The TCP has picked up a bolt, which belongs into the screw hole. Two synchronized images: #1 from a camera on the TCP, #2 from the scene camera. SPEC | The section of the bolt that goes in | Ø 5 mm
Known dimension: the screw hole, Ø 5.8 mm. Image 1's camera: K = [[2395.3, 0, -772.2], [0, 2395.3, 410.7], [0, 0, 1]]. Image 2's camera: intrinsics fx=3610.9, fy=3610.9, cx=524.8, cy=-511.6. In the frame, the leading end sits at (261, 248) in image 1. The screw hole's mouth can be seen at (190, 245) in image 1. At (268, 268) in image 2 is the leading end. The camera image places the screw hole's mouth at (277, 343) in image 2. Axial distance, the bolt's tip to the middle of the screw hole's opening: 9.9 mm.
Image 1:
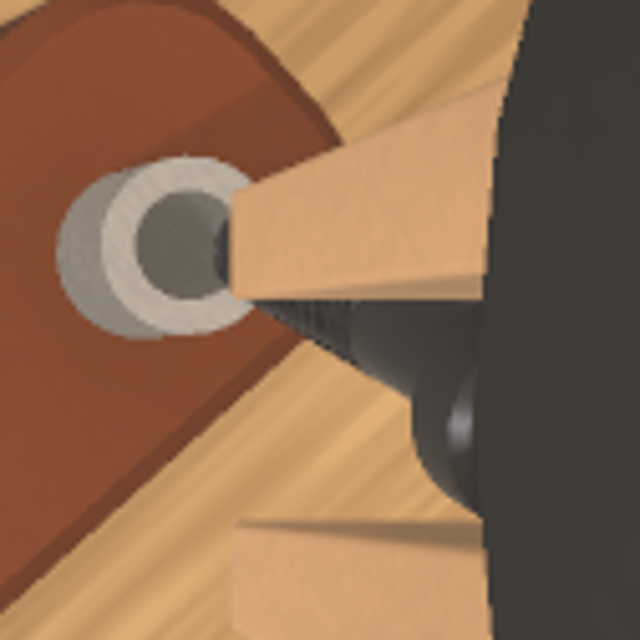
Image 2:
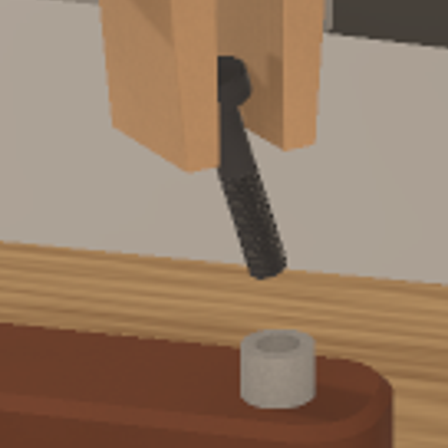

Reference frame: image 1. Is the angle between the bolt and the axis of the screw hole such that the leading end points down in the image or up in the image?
Up

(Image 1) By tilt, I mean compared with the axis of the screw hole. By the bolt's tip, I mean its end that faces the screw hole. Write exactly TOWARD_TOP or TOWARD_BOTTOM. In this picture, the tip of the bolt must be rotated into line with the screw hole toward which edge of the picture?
TOWARD_BOTTOM

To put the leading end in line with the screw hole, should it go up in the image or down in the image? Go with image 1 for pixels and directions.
Up

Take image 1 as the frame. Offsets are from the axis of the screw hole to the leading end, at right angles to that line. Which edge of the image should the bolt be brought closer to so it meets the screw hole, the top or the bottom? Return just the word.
top
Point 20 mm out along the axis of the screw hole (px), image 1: (374, 213)
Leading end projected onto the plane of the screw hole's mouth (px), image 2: (269, 343)
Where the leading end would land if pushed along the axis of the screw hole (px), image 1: (179, 261)

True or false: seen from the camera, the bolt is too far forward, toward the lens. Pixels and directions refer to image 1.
True

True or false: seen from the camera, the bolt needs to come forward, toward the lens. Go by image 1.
False
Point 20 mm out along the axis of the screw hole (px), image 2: (275, 191)
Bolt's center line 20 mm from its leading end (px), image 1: (471, 364)
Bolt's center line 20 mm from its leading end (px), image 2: (225, 131)

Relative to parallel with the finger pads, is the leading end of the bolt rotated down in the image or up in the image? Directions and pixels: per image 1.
Up

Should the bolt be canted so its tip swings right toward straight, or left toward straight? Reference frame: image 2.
Left
